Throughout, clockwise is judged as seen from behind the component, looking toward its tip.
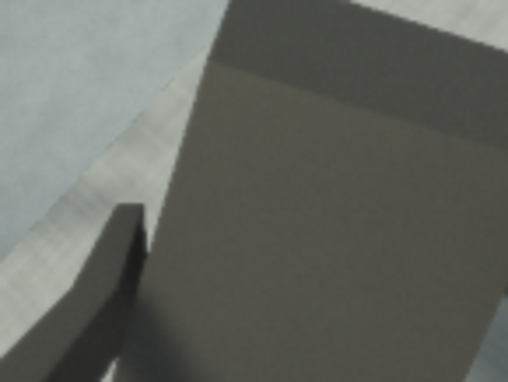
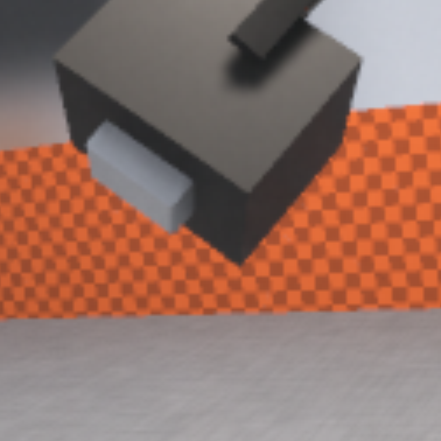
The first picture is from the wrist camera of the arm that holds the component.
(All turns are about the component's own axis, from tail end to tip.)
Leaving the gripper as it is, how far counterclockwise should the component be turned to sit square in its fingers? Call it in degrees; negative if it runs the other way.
18
